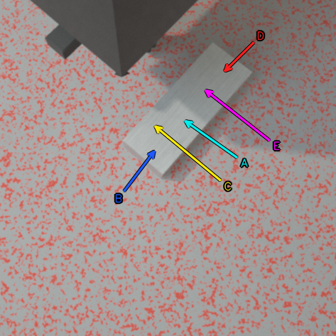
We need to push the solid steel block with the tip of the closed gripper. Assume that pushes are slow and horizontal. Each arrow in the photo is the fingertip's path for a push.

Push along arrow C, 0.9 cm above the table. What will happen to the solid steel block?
It slides, and turns clockwise by about 35° (seen from above).
